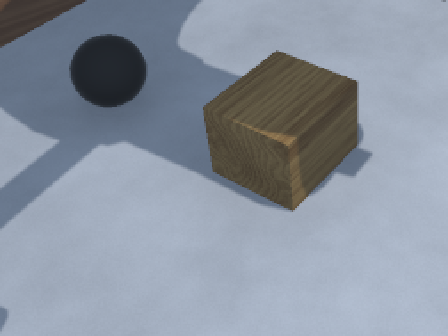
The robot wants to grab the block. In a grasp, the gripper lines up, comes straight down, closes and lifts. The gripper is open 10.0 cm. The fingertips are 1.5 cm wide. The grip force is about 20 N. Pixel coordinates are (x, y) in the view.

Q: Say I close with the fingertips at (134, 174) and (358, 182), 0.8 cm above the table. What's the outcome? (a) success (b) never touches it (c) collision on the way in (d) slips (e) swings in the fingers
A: d
